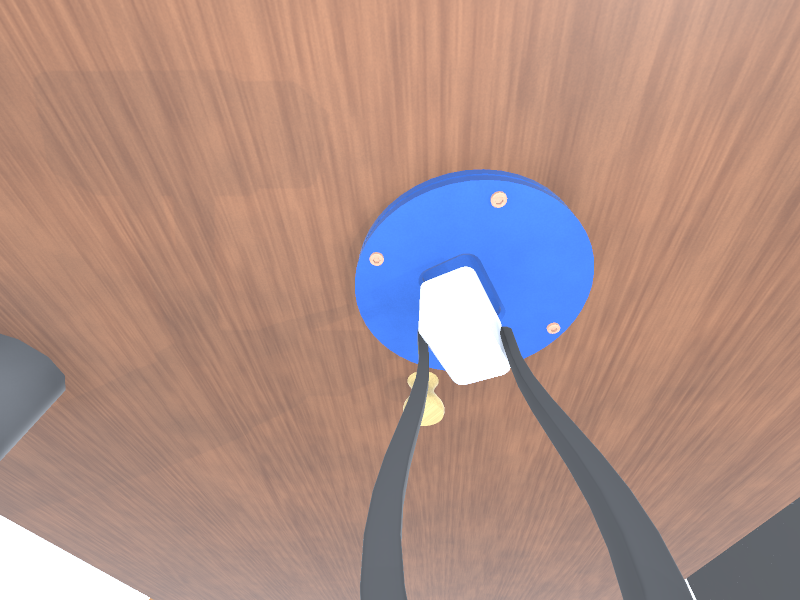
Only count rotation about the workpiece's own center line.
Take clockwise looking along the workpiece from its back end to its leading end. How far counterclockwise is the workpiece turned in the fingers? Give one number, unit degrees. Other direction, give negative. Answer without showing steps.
28
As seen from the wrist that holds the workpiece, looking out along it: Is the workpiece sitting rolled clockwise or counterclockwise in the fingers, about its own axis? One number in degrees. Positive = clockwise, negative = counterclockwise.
-28
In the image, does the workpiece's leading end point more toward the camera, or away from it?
away
